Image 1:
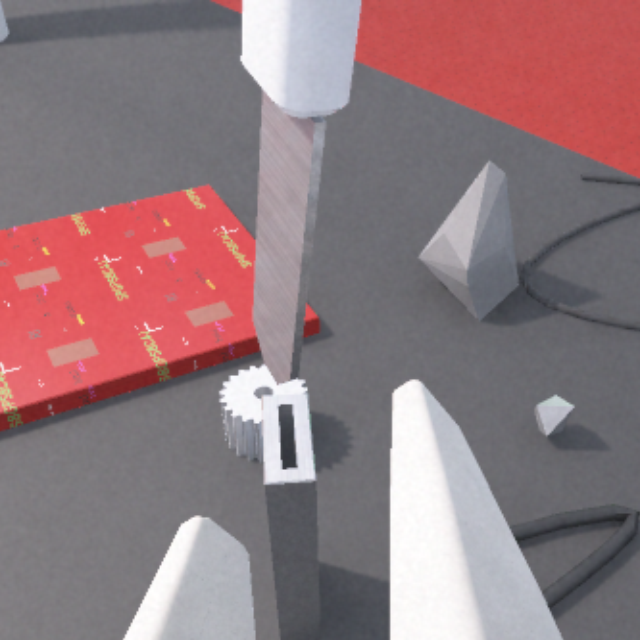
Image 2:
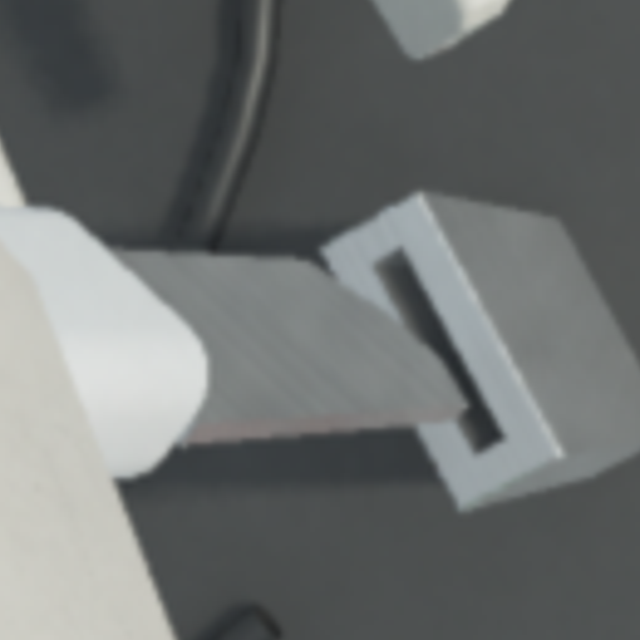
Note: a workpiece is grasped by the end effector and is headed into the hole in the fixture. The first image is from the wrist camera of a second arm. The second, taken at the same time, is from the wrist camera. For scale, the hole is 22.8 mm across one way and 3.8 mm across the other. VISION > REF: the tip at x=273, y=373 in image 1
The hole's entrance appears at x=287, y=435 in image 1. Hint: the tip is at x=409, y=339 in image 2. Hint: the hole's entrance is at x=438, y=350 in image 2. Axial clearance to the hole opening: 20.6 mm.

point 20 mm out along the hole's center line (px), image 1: x=283, y=375
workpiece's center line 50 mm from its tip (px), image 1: x=287, y=177
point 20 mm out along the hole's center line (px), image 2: x=390, y=351
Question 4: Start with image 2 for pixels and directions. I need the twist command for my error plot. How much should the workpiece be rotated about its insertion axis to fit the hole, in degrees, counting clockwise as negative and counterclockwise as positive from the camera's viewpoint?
-21°
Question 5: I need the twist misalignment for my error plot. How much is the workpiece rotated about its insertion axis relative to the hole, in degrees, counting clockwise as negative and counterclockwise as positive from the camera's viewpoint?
21°
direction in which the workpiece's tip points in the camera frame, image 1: [-0.16, 0.64, 0.75]
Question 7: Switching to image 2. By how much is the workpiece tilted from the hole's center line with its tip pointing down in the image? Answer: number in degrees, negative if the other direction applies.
0
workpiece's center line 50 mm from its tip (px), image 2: x=184, y=341
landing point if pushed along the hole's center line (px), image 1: x=277, y=436
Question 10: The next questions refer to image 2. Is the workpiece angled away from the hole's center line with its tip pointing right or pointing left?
right
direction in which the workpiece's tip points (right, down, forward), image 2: [0.49, 0.03, 0.87]
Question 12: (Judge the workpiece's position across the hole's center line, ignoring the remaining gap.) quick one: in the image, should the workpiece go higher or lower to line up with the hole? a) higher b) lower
b
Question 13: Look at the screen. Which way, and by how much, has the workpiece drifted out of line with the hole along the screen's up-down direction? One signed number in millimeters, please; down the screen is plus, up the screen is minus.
-1.2 mm
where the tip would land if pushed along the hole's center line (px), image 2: x=458, y=338
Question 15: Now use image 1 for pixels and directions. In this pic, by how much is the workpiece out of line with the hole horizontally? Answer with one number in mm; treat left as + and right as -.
+2.4 mm
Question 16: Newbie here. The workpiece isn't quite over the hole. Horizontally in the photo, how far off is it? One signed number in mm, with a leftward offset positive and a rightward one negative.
+2.4 mm
